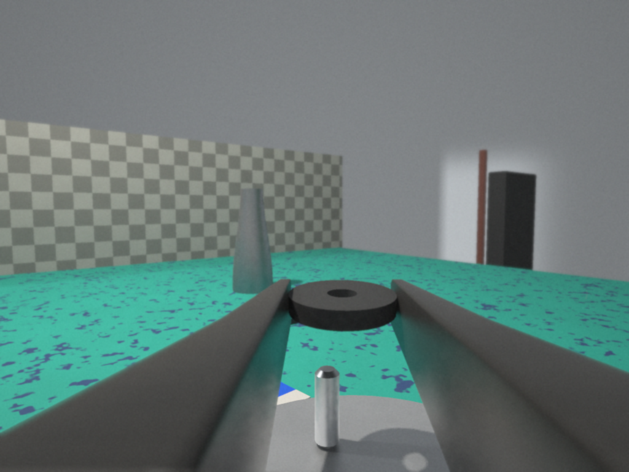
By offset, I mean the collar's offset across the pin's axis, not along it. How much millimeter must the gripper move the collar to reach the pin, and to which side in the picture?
5.3 mm to the left
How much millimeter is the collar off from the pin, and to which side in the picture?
5.3 mm to the right
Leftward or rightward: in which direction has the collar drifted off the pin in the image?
Rightward
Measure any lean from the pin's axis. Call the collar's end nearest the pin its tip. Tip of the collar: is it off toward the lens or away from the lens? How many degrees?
Away from the lens, 4°
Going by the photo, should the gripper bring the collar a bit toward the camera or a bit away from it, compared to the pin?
A bit away from the camera, 2.5 mm.
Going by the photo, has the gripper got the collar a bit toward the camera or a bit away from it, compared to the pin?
A bit toward the camera, 2.5 mm.
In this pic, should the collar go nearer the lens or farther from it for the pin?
Farther
